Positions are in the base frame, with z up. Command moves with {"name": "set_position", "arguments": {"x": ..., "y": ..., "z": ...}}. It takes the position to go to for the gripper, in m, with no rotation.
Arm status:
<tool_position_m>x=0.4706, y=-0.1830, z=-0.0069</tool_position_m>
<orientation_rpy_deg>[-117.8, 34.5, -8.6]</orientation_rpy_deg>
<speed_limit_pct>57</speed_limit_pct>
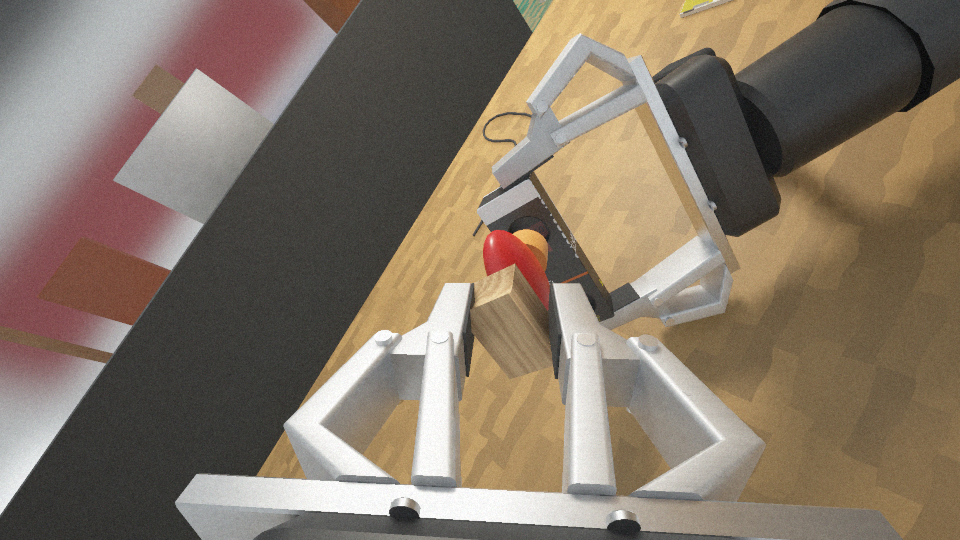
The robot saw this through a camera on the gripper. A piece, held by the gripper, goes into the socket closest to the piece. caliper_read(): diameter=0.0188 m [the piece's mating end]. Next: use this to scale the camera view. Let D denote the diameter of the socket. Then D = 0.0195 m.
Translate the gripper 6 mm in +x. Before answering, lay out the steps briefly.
Now at x=0.4706, y=-0.1830, z=-0.0069
Move by x=0.0060, y=0.0000, z=0.0000
x: 0.4706 + 0.0060 = 0.4766
y: -0.1830 + 0.0000 = -0.1830
z: -0.0069 + 0.0000 = -0.0069
So: {"name": "set_position", "arguments": {"x": 0.4766, "y": -0.1830, "z": -0.0069}}
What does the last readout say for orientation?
[-117.8, 34.5, -8.6]
